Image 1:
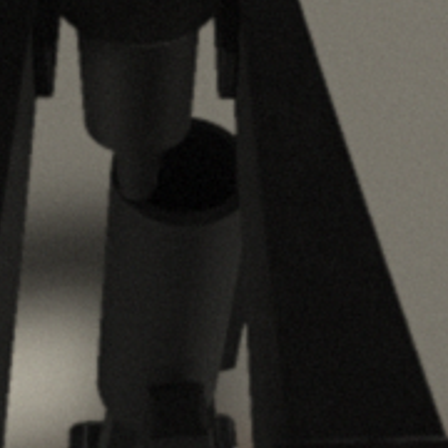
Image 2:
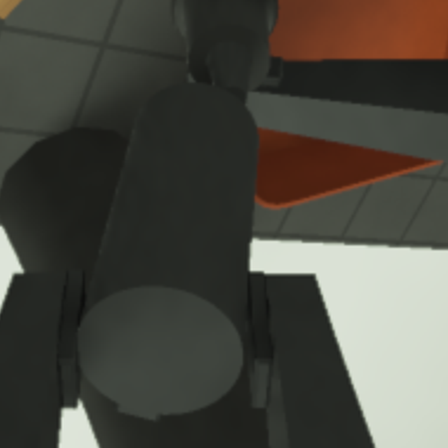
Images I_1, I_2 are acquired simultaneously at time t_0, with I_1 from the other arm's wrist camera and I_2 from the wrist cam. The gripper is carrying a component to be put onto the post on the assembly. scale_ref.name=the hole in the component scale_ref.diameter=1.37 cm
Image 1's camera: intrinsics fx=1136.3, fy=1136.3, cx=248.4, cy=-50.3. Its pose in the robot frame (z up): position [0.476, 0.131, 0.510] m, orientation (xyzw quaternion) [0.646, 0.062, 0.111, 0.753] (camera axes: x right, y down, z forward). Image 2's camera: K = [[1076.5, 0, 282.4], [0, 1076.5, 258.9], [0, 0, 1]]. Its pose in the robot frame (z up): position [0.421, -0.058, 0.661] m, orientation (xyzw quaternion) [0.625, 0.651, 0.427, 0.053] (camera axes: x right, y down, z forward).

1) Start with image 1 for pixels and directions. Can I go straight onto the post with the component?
Not yet. Swing the component's tail end 3 degrees right and 6 degrees towards the camera, pivoting on its leading end. Shift the component 5 mm left and 5 mm towards the camera. Then guide it straight on.
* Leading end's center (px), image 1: (183, 166)
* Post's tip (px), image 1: (137, 188)
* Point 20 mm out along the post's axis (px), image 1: (137, 309)
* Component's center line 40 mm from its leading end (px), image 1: (159, 360)
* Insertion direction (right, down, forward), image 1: [0.05, -0.84, -0.53]
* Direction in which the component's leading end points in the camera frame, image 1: [0.12, -0.79, -0.61]
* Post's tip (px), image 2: (232, 99)
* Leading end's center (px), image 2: (196, 138)
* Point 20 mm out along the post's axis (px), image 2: (239, 186)
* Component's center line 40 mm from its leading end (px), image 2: (163, 327)
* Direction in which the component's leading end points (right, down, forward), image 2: [0.02, -0.58, 0.81]
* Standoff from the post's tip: 1 mm
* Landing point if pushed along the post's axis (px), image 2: (196, 133)
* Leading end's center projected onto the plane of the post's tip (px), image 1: (183, 158)
